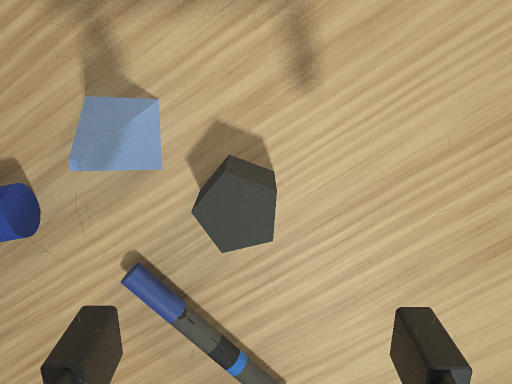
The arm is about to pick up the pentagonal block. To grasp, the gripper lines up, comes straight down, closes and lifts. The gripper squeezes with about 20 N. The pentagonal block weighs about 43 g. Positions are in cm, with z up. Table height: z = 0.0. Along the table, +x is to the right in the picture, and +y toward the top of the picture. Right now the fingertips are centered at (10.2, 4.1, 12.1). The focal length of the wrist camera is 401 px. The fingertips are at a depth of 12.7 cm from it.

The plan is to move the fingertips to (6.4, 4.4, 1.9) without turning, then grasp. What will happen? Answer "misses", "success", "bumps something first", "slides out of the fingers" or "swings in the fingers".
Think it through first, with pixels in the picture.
Open fingertips: (111, 205) and (266, 206)
Their height above the table: 1.9 cm
Way in: a finger hits the pentagonal block at (273, 233).
Answer: bumps something first

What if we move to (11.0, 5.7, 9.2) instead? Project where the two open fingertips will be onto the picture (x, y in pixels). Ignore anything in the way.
(161, 245) and (393, 246)

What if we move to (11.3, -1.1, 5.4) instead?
(195, 329) and (361, 330)

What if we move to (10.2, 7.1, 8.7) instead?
(141, 205) and (372, 205)

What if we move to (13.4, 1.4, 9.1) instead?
(230, 339) and (440, 340)
